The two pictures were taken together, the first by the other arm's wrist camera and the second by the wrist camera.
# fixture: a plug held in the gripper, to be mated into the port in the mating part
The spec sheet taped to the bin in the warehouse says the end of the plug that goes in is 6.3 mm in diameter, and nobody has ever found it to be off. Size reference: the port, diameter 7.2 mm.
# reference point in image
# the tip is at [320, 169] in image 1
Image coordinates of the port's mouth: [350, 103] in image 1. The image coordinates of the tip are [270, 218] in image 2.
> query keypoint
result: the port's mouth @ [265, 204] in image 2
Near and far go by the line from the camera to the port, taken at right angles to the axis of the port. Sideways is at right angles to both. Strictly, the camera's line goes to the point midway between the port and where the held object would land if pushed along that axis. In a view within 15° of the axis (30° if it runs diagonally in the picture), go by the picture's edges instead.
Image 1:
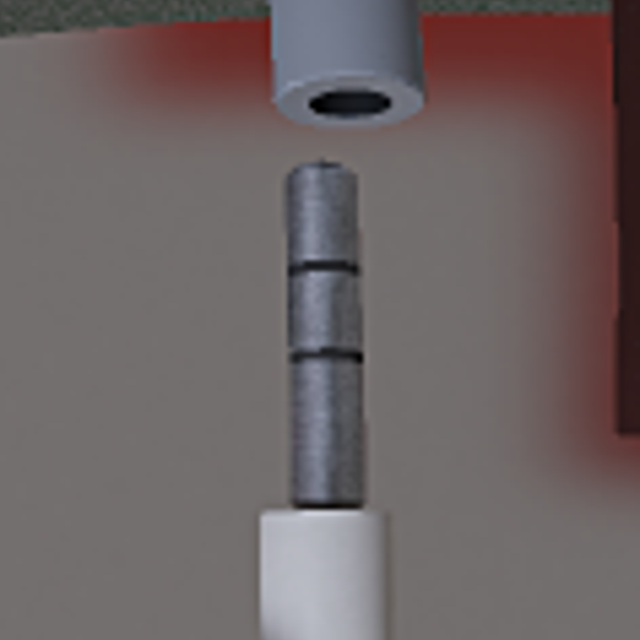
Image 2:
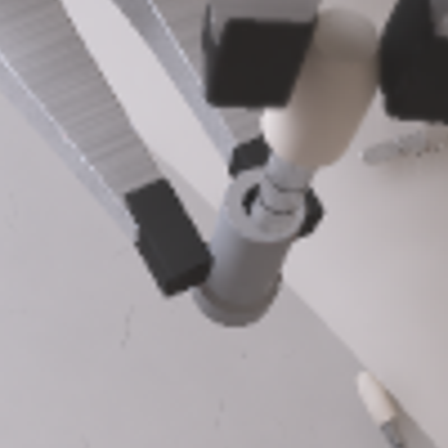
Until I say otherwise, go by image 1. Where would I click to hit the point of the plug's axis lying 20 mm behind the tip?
[327, 395]
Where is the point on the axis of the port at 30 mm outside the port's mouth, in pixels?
[363, 452]
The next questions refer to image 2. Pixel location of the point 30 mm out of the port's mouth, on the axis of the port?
[299, 115]
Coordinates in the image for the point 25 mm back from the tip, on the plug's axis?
[300, 145]
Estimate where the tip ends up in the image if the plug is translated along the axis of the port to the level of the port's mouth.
[265, 229]
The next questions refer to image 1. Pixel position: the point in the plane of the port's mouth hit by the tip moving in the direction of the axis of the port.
[317, 117]
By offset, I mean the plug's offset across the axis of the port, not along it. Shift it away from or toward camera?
Toward
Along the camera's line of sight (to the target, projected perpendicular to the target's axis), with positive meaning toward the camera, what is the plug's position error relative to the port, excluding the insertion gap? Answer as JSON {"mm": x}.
{"mm": -3}
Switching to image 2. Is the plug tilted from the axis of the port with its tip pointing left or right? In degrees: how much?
0 degrees
